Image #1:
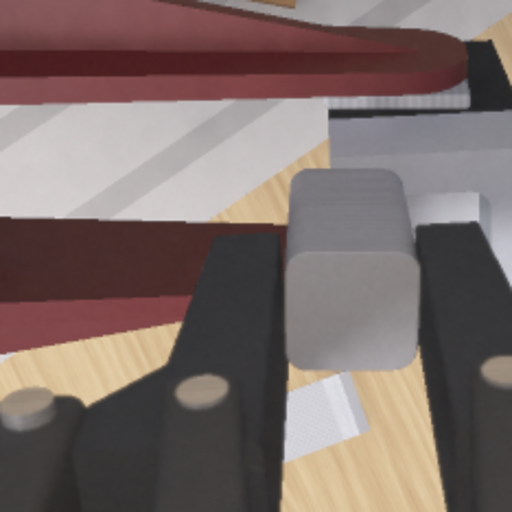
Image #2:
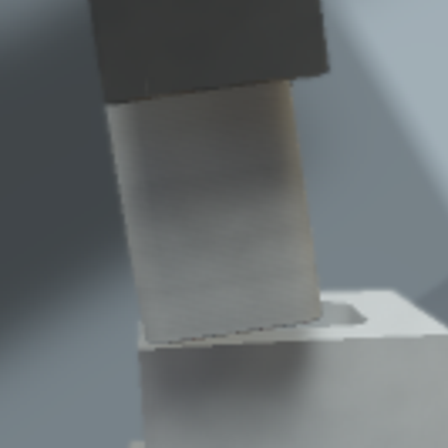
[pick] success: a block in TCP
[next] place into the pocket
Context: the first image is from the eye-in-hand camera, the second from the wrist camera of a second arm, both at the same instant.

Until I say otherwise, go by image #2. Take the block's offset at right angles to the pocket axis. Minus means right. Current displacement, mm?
4.8 mm

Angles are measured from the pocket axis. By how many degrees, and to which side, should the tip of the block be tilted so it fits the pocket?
6° to the left

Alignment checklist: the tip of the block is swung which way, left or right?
right

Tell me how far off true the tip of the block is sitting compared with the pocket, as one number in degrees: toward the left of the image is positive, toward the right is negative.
-6°

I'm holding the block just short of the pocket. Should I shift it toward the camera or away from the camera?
I should shift it away from the camera.

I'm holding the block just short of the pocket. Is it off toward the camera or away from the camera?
It's off toward the camera.

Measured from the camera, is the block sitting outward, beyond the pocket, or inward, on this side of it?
Inward
